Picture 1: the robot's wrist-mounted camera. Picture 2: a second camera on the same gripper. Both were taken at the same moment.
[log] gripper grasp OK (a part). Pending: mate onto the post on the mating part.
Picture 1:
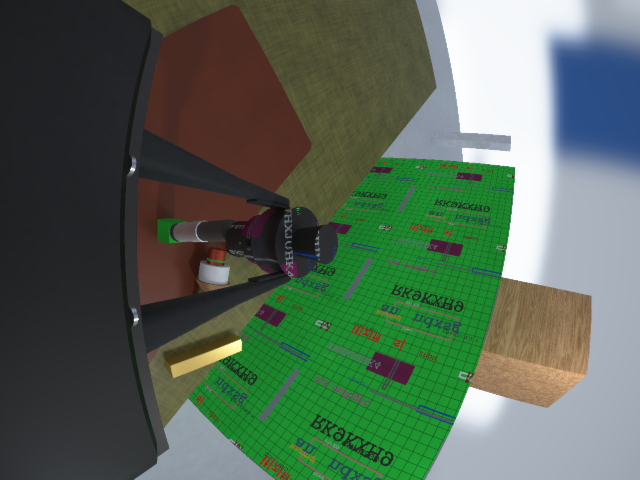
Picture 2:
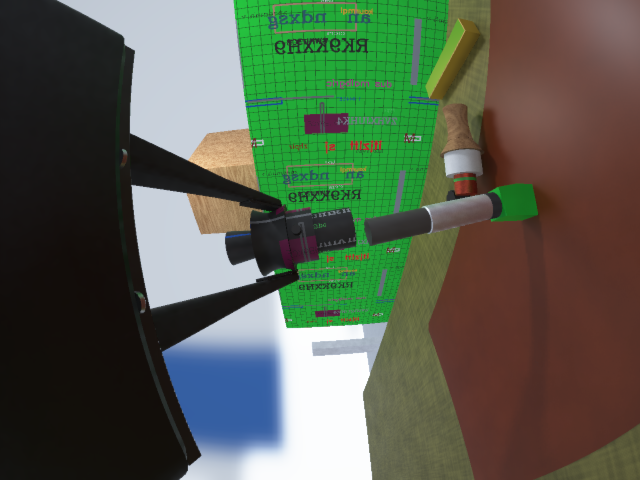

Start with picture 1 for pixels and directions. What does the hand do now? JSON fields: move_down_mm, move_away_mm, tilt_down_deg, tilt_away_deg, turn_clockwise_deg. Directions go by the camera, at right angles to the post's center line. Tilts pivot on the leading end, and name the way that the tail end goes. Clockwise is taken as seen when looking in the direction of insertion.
{"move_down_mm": -5.3, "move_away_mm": -1.6, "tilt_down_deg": -2, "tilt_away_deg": -2, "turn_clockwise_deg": 0}
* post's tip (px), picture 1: (230, 230)
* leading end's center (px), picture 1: (239, 238)
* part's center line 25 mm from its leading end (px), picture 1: (264, 240)
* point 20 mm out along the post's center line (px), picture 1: (248, 230)
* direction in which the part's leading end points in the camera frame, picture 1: [-0.80, -0.04, 0.60]
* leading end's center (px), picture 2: (352, 226)
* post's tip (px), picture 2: (368, 232)
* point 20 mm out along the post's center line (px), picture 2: (333, 240)
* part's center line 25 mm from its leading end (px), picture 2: (309, 234)
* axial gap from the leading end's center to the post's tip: 0.0080 m
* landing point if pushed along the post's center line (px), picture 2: (365, 224)
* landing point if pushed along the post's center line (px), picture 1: (232, 238)

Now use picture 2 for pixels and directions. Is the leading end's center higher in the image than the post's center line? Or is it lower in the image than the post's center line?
higher

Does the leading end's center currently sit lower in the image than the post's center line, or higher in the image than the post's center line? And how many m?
0.0051 m higher

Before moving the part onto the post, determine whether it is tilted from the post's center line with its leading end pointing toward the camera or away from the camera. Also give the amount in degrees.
2 degrees toward

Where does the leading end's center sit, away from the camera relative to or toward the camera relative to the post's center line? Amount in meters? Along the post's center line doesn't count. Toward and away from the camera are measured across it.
0.0021 m away

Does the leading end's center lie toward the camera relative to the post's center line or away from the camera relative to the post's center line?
away
